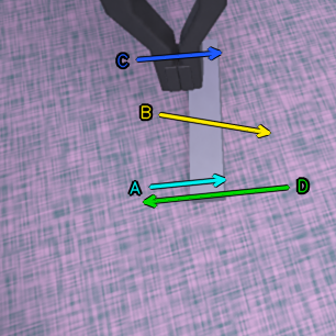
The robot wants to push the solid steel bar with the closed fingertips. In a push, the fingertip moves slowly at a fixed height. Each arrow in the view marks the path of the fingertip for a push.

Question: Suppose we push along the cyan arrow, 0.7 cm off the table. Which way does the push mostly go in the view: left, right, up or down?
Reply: right

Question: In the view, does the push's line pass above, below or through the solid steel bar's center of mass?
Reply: Below it

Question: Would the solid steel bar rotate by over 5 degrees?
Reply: Yes
